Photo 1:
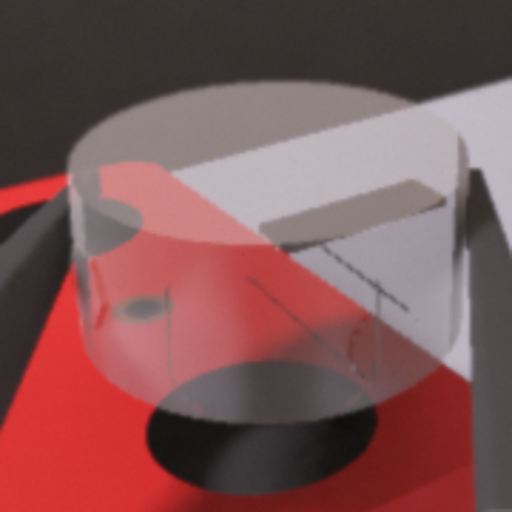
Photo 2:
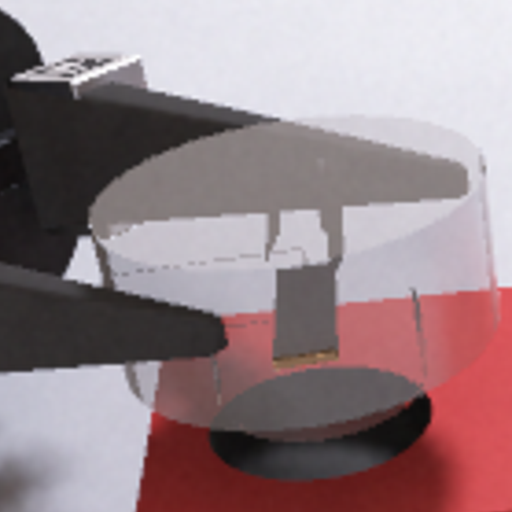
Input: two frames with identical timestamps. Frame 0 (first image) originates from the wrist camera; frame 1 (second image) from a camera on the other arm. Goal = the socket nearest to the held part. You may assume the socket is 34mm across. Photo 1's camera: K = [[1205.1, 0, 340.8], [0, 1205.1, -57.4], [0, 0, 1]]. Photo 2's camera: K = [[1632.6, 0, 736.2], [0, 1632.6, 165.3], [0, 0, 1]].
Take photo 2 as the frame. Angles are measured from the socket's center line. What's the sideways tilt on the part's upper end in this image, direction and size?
Left, 3°

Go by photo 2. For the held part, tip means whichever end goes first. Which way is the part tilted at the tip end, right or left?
Right

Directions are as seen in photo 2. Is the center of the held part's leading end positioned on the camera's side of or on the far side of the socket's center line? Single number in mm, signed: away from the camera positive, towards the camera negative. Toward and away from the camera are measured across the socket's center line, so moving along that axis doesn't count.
-3.3

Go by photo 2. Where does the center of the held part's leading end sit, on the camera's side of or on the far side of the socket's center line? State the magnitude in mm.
Camera's side, 3.3 mm

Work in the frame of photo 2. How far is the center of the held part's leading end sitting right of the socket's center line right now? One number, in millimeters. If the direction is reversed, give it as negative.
1.1

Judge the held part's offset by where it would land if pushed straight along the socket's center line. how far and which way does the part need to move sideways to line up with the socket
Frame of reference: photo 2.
1.1 mm left

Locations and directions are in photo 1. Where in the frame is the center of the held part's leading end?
(274, 365)

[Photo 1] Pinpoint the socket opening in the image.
(261, 421)

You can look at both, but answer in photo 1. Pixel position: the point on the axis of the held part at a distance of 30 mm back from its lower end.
(270, 176)

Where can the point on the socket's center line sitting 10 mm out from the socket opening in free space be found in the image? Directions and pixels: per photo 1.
(258, 358)

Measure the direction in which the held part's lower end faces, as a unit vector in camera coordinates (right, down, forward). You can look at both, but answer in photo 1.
[0.01, 0.97, 0.23]

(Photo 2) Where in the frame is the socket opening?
(322, 419)

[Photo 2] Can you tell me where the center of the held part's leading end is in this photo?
(326, 388)

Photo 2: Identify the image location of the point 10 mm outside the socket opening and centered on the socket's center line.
(316, 363)

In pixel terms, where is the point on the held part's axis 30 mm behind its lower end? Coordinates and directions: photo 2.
(296, 209)

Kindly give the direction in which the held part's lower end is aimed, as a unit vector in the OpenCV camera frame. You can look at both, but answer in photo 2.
[0.05, 0.92, 0.39]

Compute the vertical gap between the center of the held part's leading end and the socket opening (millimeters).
7.2 mm

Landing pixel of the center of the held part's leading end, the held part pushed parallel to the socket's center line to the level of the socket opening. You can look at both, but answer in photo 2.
(330, 429)

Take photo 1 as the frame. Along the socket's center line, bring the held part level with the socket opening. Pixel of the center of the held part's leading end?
(276, 409)

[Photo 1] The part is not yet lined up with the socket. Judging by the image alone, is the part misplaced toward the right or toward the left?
Toward the right

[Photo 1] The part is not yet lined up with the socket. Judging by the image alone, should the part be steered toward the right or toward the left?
Toward the left
